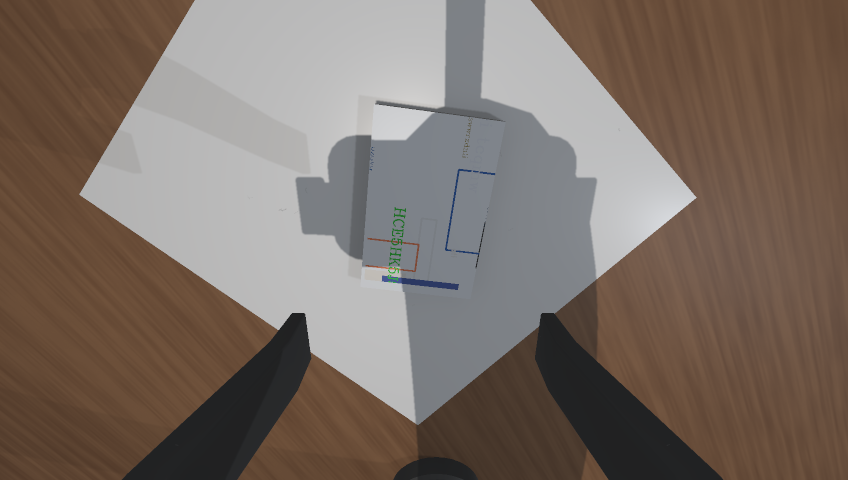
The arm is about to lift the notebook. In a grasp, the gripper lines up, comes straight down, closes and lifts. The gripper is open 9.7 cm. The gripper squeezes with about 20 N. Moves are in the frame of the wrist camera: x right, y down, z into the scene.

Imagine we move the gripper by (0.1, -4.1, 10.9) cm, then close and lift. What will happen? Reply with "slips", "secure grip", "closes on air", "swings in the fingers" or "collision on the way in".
closes on air

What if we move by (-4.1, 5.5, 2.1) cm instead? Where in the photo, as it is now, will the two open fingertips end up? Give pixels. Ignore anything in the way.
(237, 440) and (439, 440)

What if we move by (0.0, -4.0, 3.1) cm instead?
(327, 242) and (519, 242)
